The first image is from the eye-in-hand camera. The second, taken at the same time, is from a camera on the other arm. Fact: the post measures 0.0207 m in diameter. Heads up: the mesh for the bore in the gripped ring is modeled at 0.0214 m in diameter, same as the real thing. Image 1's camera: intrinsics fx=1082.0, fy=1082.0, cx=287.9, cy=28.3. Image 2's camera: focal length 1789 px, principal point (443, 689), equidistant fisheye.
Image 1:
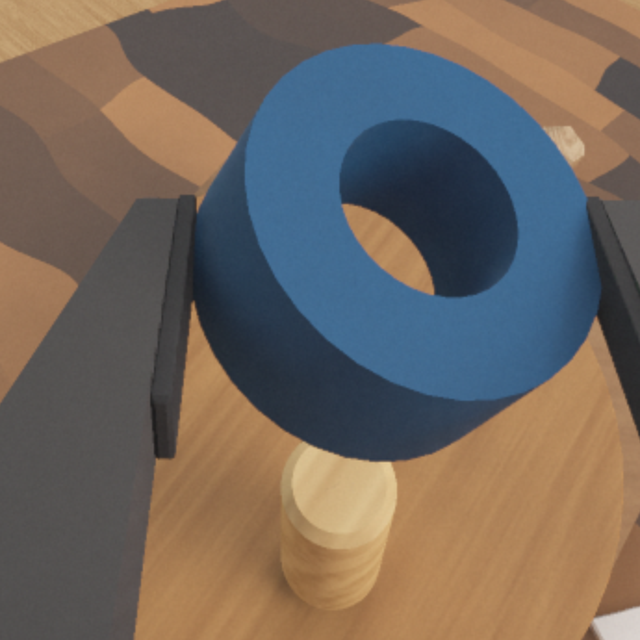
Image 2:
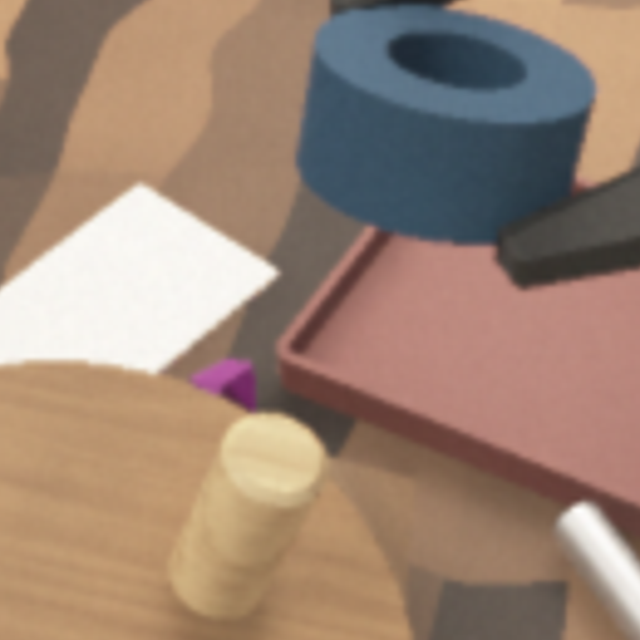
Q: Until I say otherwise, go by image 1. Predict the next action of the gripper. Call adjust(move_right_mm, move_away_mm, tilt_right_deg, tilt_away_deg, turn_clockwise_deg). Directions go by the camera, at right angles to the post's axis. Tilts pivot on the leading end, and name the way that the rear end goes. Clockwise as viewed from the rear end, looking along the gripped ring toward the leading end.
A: adjust(1.0, 1.4, -20, -2, 0)
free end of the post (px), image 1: (339, 483)
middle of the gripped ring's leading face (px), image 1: (355, 282)
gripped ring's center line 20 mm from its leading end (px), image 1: (429, 204)
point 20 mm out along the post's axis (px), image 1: (344, 442)
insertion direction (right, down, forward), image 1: [-0.01, 0.65, 0.76]
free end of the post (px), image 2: (278, 453)
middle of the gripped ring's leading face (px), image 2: (432, 178)
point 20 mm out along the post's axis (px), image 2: (310, 390)
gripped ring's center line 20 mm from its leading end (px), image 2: (456, 61)
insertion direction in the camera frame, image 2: [-0.35, 0.45, 0.82]
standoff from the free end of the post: 77.3 mm
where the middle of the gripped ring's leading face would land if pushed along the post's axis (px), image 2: (287, 457)
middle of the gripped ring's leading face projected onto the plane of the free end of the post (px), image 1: (332, 491)
